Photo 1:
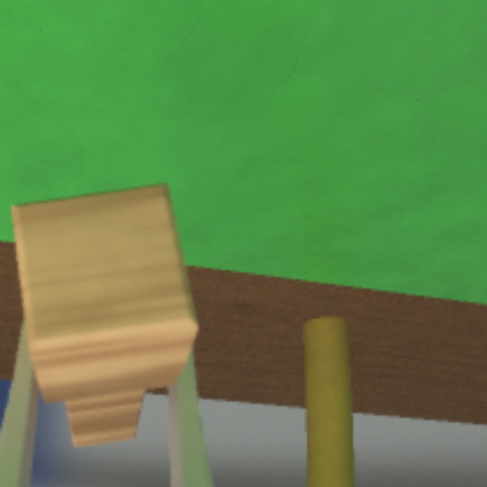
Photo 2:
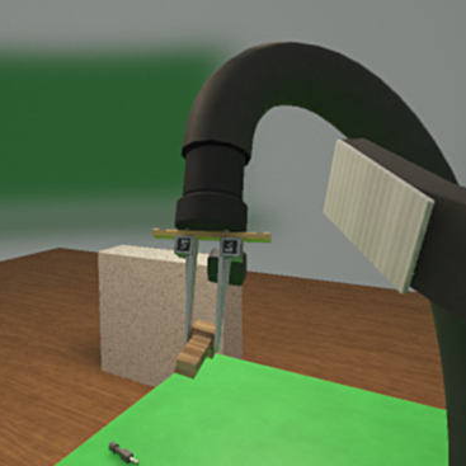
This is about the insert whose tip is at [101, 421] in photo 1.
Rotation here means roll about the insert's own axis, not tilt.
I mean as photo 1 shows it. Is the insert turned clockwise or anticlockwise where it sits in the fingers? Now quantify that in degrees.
anticlockwise, 11 degrees
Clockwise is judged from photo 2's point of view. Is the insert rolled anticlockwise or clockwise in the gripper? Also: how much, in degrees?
clockwise, 11 degrees
